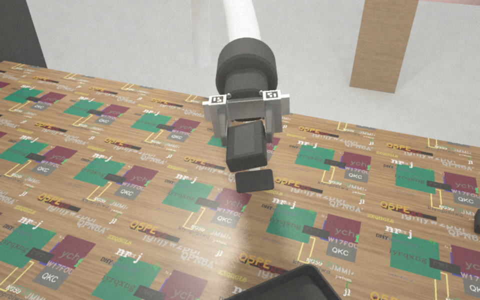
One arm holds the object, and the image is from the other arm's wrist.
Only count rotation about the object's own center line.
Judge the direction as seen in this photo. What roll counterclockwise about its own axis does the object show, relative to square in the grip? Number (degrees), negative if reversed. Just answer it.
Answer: 10
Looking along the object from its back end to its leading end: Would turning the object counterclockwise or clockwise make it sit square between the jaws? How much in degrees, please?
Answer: counterclockwise, 10°
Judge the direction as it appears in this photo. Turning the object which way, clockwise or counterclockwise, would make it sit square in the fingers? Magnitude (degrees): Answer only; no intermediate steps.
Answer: clockwise, 10°
